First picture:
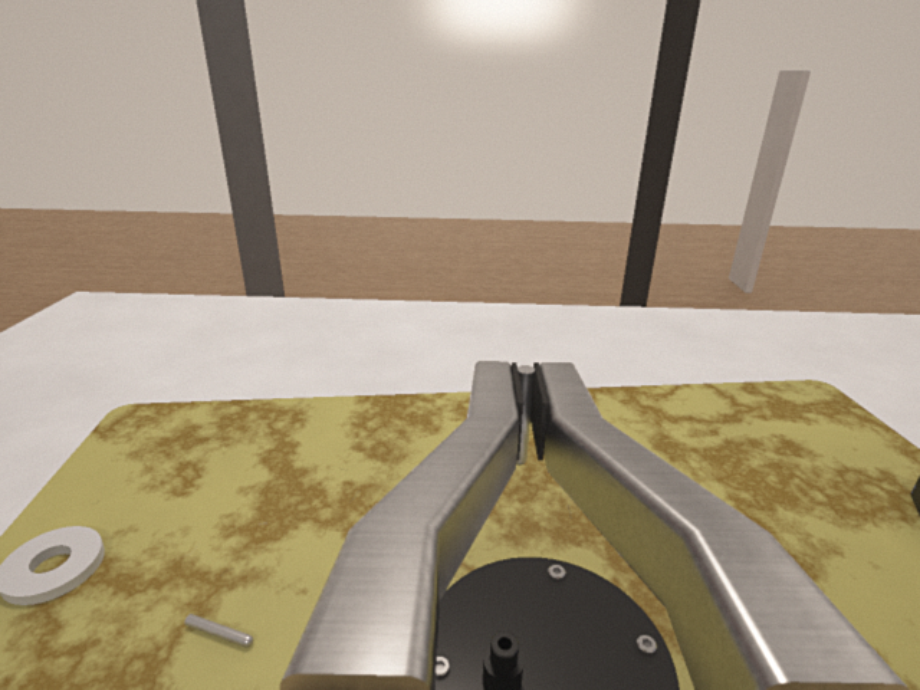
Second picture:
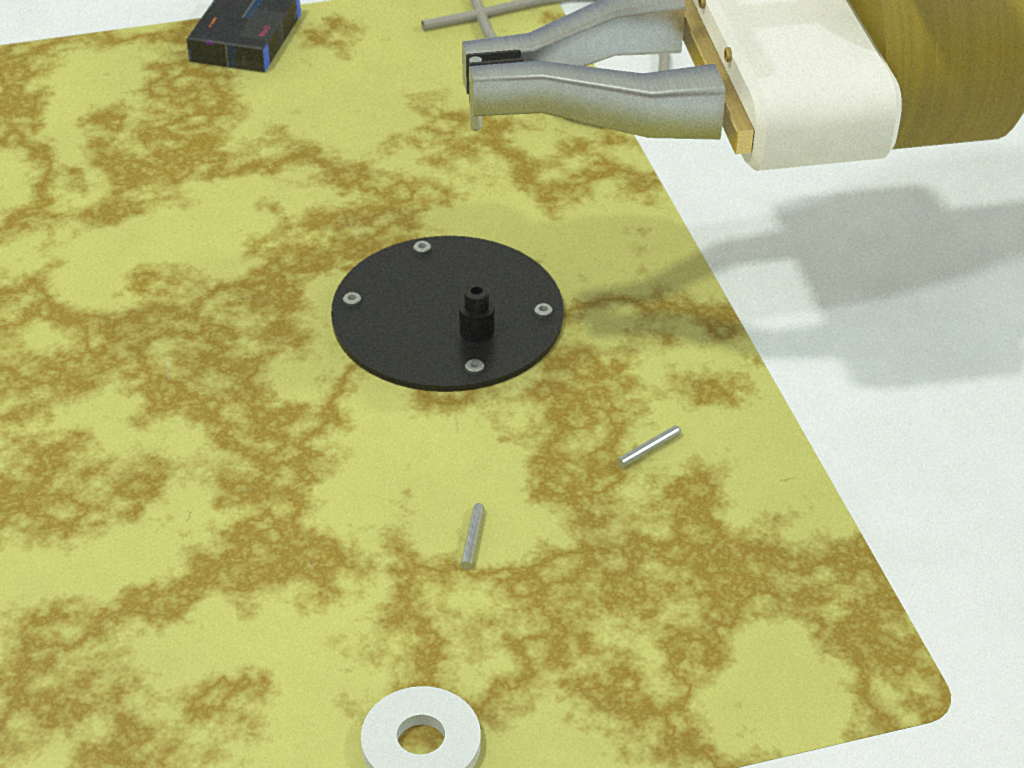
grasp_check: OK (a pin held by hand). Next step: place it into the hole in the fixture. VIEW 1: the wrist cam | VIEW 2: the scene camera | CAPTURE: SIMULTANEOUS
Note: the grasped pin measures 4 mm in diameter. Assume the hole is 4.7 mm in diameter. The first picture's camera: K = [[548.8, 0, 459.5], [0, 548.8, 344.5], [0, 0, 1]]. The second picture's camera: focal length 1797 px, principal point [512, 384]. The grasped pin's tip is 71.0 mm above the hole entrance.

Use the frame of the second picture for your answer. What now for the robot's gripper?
It's lined up and straight, so guide it straight in.
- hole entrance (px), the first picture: [504, 643]
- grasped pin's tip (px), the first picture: [518, 463]
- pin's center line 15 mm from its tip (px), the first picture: [522, 414]
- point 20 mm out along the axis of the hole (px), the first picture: [508, 599]
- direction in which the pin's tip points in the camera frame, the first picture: [-0.01, 0.89, 0.45]
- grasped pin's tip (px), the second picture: [475, 129]
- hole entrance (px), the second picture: [476, 290]
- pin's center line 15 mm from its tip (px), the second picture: [475, 92]
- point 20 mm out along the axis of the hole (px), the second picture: [476, 247]
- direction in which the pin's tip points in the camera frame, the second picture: [-0.01, 0.74, 0.68]
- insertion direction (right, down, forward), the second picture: [-0.01, 0.74, 0.68]
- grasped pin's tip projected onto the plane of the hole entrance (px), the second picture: [476, 290]
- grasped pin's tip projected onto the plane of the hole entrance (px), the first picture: [504, 643]
